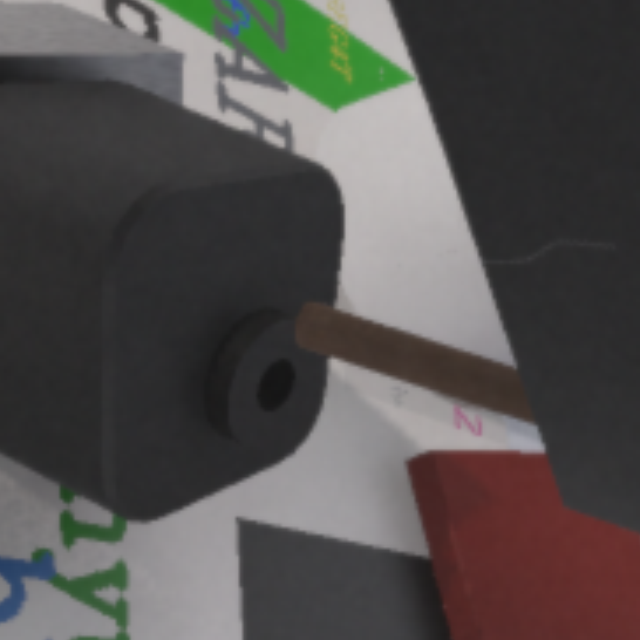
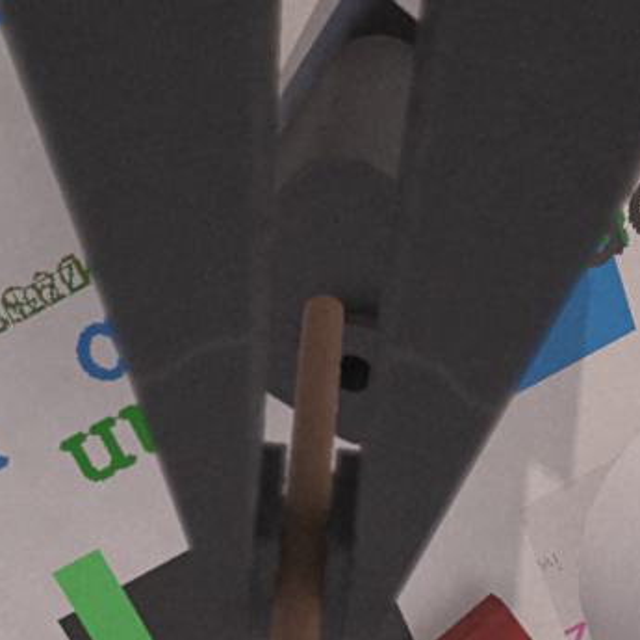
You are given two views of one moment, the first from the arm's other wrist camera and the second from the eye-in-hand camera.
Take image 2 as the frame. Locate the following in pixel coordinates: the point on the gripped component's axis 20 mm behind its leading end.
(312, 437)
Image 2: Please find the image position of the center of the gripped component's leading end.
(323, 312)
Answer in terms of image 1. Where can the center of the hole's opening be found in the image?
(276, 385)
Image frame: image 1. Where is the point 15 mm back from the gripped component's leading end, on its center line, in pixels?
(447, 370)
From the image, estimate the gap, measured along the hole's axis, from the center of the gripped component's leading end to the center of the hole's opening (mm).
12
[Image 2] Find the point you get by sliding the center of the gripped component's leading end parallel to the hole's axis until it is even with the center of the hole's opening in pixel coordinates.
(342, 248)
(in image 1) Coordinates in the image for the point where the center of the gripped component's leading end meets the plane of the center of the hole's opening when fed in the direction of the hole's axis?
(210, 279)
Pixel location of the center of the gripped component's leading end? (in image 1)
(307, 324)
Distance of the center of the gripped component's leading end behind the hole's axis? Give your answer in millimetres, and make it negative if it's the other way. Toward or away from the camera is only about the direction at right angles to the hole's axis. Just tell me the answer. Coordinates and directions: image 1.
-18
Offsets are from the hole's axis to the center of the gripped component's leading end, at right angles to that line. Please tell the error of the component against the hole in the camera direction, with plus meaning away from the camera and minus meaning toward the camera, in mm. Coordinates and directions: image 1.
-18 mm
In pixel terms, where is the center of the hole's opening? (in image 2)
(351, 373)
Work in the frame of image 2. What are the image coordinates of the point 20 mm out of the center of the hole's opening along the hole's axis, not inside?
(324, 479)
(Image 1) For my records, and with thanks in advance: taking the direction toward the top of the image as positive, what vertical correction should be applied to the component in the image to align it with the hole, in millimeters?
-7 mm
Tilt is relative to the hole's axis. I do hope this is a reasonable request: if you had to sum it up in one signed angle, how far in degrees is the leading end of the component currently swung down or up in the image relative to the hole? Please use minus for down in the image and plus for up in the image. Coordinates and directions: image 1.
-6°
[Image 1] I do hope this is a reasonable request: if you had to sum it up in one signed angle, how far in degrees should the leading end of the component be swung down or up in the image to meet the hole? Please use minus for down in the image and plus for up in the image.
+6°
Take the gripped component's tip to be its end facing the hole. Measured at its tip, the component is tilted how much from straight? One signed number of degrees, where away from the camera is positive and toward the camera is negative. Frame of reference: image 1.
-4°
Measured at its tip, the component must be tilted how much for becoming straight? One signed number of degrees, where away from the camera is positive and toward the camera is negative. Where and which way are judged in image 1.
+4°
